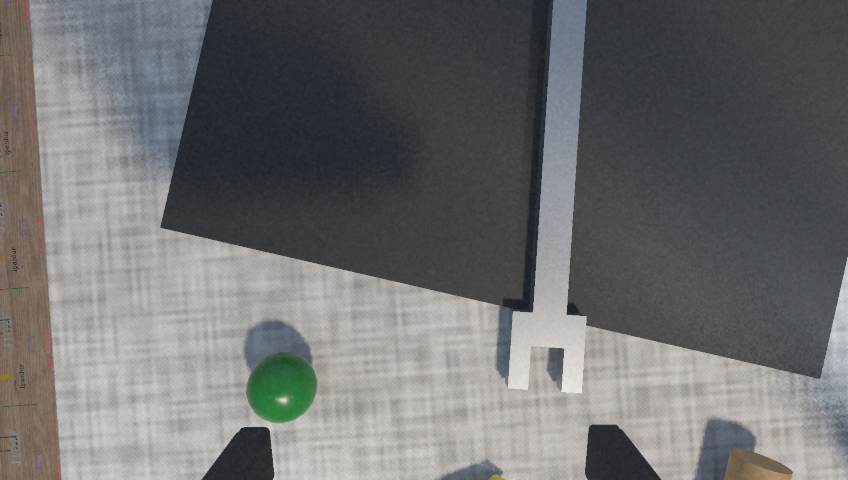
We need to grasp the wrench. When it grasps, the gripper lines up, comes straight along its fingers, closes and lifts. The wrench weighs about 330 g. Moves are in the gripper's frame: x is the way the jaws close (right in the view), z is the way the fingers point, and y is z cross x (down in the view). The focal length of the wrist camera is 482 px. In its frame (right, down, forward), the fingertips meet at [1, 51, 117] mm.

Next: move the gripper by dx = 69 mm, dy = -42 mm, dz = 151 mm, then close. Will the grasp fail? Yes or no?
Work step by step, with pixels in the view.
Open fingertips: [485, 185] and [630, 184]
Their height above the table: 9 mm
Way in: clear.
The fingers overlap it by 3 mm from their tips.
Width at the pads: 17 mm
Once gripped, the pads press on it about 10° from head-on.
Weight: about 330 g
Center of mass: [554, 209]
The pads can hold that.
Answer: No
